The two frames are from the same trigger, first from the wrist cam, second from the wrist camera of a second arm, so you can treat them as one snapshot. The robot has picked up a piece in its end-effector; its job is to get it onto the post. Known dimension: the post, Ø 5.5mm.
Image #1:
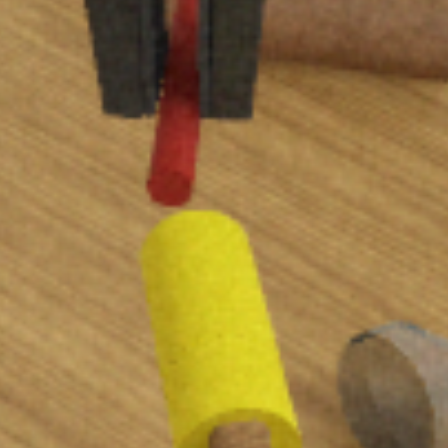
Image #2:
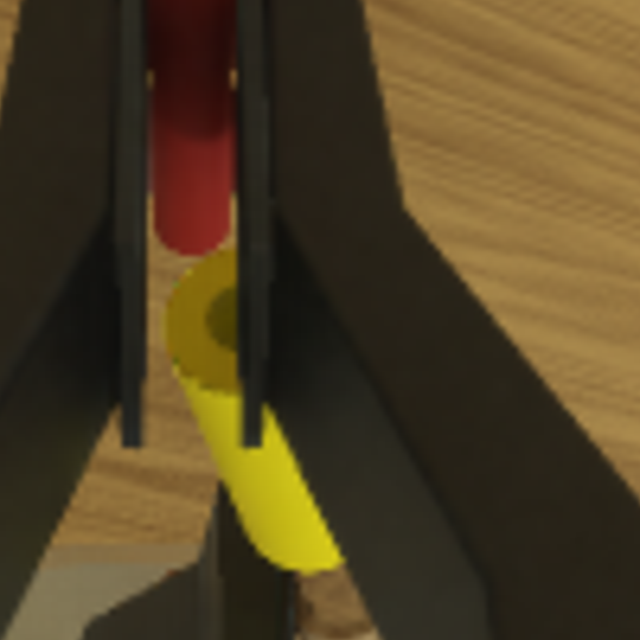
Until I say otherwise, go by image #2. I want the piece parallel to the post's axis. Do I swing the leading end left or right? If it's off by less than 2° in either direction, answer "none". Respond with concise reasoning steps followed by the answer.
Leading end at [243, 316]
50 mm back along its center line: [339, 576]
If it were straight, that would be at [233, 579]
The difference has a component of 105.5 px right
At about 10.9 px/mm, that's 105.5 / 10.9 = 9.7 mm
Its back end leans asin(9.7 / 50) = 11° that way, so its leading end points left
=> right
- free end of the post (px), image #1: [169, 188]
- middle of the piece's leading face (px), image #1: [194, 254]
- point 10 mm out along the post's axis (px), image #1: [163, 237]
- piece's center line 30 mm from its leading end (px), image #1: [234, 431]
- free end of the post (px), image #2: [191, 221]
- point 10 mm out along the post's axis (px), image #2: [191, 292]
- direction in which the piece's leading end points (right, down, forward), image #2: [-0.19, -0.65, -0.74]
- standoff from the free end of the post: 13.4 mm
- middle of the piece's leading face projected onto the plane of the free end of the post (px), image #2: [246, 224]
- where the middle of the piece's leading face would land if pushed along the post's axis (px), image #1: [201, 187]

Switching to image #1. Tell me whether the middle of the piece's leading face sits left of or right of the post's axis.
right
